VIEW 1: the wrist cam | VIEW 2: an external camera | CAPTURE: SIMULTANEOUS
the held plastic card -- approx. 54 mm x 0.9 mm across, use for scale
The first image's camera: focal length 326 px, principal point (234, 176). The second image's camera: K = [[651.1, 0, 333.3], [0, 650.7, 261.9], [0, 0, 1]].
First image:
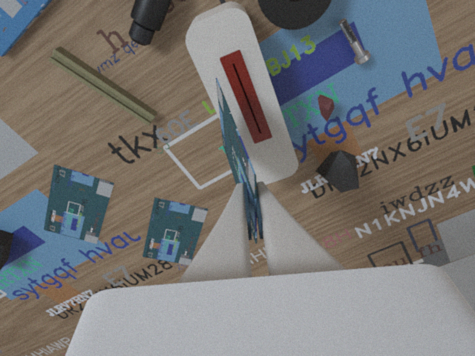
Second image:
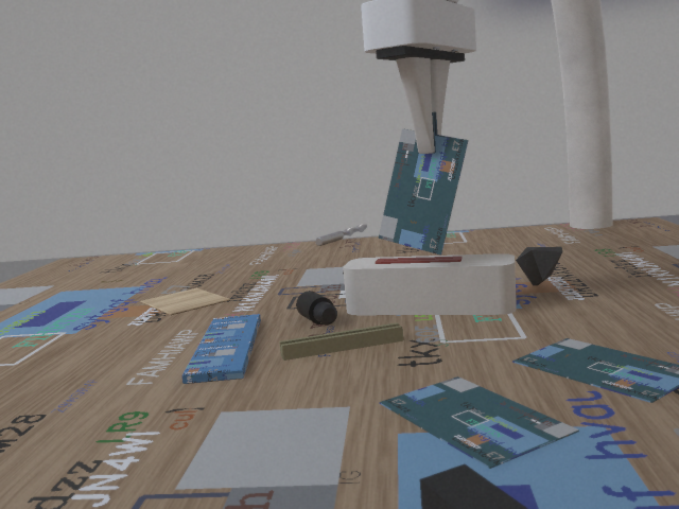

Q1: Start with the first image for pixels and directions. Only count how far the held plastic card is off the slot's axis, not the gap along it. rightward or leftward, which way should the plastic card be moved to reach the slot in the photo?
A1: rightward

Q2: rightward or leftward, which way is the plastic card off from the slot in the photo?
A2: leftward

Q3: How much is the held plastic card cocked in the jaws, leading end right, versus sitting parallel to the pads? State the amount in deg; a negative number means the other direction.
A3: -11

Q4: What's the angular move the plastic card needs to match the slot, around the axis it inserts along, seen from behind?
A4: 17 degrees counterclockwise

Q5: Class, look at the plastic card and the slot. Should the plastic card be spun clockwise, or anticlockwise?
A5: anticlockwise

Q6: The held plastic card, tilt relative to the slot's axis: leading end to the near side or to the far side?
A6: Near side

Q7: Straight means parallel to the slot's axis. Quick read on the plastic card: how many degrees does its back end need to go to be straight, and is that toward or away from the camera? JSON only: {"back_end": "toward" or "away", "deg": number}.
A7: {"back_end": "toward", "deg": 13}

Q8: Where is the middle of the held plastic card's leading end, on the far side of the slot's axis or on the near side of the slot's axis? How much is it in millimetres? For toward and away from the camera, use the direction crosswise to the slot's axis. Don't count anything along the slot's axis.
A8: 2.6 mm to the far side

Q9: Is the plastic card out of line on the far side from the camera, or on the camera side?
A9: On the far side from the camera, 2.6 mm.
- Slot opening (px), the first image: (247, 100)
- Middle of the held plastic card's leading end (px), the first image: (220, 114)
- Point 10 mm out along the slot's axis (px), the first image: (248, 106)
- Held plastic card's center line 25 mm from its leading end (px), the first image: (228, 137)
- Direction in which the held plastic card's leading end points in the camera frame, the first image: [-0.23, -0.69, 0.68]
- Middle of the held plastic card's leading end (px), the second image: (408, 246)
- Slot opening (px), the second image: (418, 259)
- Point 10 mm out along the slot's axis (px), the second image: (417, 246)
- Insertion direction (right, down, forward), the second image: [0.09, 0.98, 0.20]
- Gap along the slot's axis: 14.2 mm
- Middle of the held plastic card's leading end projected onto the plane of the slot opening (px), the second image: (410, 264)
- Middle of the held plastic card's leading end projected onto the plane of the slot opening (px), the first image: (220, 106)
